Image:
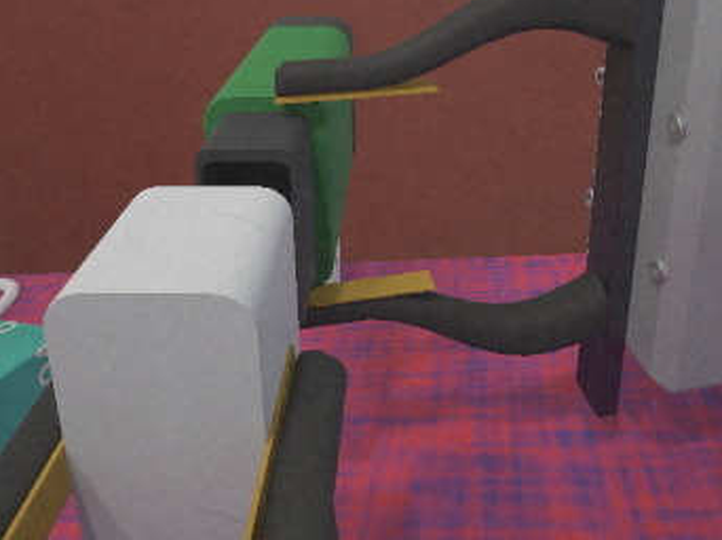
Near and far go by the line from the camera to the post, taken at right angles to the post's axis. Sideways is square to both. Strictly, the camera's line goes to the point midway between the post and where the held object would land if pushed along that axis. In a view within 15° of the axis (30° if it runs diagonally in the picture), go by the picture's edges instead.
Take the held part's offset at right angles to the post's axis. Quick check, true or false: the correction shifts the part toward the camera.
False
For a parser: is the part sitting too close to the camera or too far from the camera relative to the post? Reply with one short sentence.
It is too close to the camera.
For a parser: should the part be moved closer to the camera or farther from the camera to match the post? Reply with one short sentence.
It should be moved farther from the camera.
